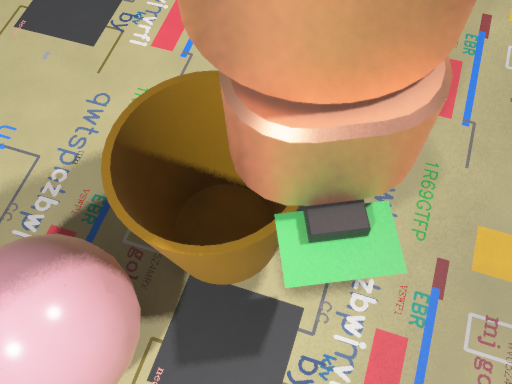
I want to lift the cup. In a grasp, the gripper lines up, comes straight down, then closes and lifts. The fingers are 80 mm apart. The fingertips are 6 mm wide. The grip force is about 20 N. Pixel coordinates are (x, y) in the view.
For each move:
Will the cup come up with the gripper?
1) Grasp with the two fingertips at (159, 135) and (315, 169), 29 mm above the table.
Yes
